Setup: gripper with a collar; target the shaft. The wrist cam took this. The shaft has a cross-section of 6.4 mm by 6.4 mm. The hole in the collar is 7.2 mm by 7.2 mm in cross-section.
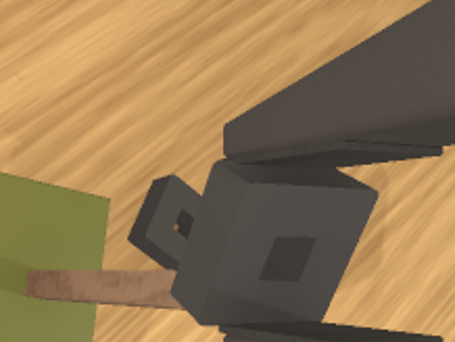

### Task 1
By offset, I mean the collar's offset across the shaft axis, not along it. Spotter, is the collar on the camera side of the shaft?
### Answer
Yes

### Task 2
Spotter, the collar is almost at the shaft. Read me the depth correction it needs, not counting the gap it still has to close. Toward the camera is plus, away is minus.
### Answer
-2 mm

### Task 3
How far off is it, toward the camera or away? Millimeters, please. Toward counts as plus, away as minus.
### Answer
+2 mm

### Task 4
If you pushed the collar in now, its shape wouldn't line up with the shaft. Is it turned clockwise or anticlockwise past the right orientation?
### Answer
It's turned anticlockwise past it.

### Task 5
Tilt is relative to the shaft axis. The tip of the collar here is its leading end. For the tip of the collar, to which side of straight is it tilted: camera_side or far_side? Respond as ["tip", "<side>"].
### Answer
["tip", "far_side"]

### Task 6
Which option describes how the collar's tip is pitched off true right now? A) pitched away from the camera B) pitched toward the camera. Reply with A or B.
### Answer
A

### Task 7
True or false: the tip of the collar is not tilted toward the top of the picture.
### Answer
False

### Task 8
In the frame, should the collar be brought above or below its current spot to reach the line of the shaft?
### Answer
Below
